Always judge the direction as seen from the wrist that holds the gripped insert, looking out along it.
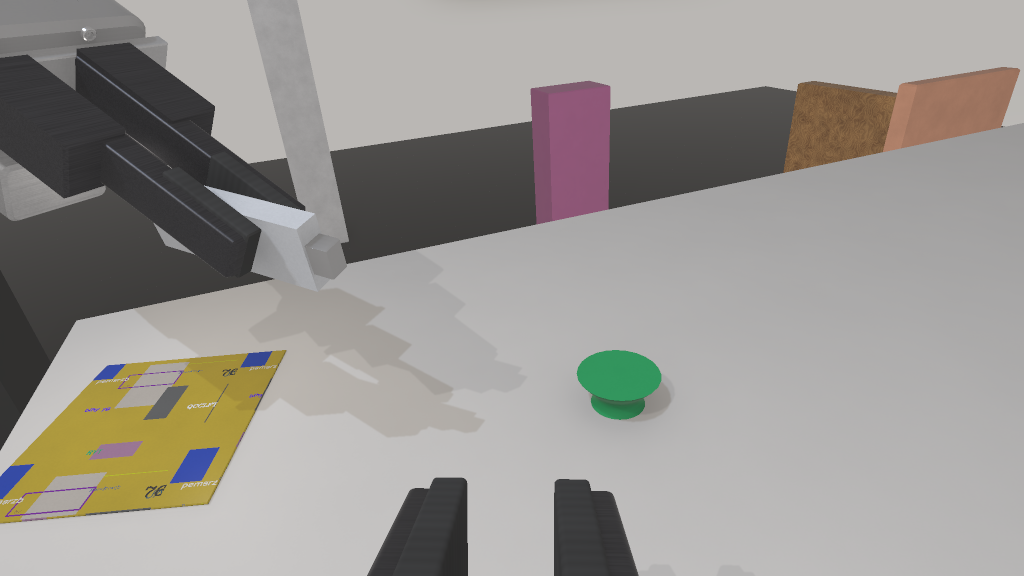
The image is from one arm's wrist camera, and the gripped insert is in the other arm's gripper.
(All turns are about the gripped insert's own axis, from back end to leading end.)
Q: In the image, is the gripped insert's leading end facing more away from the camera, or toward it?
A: toward
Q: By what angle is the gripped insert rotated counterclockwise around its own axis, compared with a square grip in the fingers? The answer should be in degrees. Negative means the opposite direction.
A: -12
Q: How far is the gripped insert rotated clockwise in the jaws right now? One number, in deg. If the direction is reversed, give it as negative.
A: 12
